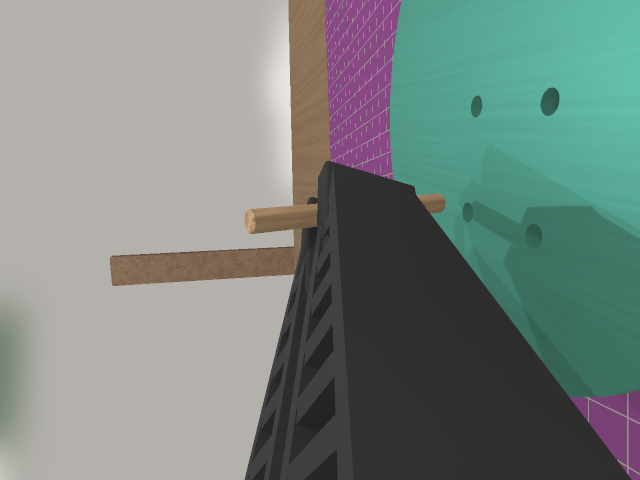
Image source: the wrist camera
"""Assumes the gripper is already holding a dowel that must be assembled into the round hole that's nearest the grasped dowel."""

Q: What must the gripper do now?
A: Swing the dowel's rear end 3° up in the image and 20° away from the camera, pivoting on its leading end. Shift the dowel 2 mm down in the image and 2 mm toward the camera. Then slide it straight in.
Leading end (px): [439, 203]
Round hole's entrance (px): [467, 212]
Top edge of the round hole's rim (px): [467, 202]
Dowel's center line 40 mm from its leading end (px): [283, 218]
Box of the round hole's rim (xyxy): [462, 202, 472, 222]
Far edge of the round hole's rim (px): [462, 212]
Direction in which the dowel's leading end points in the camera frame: [0.85, -0.11, 0.52]
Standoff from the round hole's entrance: 6 mm
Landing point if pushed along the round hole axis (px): [463, 202]
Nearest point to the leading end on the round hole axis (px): [443, 213]
